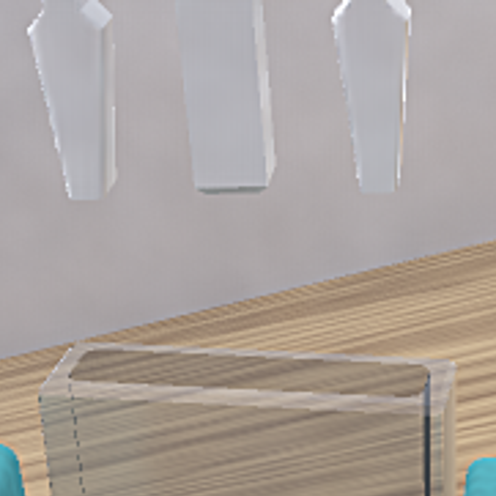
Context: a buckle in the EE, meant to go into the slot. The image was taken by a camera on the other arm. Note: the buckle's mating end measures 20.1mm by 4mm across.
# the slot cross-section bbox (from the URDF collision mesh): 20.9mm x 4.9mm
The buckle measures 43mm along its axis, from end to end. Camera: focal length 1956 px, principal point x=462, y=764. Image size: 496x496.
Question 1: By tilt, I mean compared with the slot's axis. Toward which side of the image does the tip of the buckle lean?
Right
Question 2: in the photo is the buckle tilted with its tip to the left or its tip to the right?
right
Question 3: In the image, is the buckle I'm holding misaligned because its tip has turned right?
Yes
